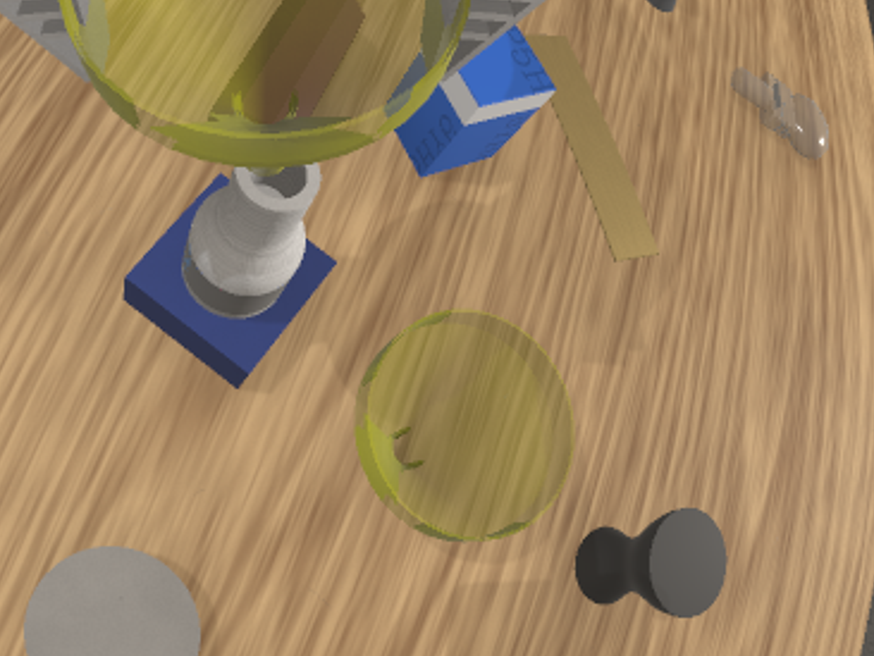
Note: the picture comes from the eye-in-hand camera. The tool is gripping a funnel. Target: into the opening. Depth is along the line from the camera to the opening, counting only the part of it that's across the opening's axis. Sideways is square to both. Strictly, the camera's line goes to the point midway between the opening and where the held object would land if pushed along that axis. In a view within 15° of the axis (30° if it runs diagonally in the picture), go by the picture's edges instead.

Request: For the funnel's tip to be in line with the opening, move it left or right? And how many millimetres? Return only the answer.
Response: 4 mm right

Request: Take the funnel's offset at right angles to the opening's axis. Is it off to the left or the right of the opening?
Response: left

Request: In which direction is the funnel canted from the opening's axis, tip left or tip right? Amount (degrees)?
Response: 8 degrees right

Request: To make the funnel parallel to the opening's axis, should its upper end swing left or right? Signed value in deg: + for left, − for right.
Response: -8

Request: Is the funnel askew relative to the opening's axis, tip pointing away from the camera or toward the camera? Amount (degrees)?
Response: 11 degrees away

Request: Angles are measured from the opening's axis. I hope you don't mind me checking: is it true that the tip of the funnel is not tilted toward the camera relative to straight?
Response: Yes

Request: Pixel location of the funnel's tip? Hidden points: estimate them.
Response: x=265, y=156

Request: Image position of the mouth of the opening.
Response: x=278, y=172

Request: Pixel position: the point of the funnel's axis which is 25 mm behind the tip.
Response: x=265, y=108

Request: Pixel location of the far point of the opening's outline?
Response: x=288, y=149

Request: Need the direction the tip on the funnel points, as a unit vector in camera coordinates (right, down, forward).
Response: [0.00, 0.10, 1.00]

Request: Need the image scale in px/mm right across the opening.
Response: 4.1

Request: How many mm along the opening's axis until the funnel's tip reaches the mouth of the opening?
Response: 6 mm

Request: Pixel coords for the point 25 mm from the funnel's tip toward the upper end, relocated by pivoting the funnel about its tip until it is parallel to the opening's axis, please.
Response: x=289, y=97

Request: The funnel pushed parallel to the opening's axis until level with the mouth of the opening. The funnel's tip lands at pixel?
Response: x=259, y=169
